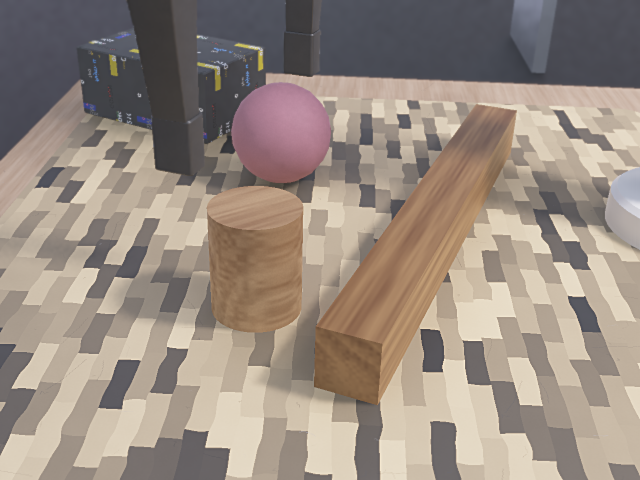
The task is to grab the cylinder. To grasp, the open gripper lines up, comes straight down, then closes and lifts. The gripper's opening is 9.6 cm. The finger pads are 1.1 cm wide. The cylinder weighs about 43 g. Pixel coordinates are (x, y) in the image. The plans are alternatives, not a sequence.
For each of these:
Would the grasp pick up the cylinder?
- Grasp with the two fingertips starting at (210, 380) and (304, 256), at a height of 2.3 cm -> No
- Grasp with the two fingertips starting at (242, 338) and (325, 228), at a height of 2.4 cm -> No
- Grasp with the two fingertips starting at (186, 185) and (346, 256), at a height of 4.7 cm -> Yes
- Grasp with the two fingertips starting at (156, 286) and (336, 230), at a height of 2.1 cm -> Yes
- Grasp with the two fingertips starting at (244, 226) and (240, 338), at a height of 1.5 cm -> Yes
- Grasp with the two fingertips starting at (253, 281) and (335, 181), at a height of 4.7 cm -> No
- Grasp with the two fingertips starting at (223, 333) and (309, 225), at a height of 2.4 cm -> Yes
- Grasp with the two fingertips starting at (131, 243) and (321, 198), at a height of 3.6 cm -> No
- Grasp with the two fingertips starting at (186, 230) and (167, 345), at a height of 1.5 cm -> No
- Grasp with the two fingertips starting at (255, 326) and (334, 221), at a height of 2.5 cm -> No
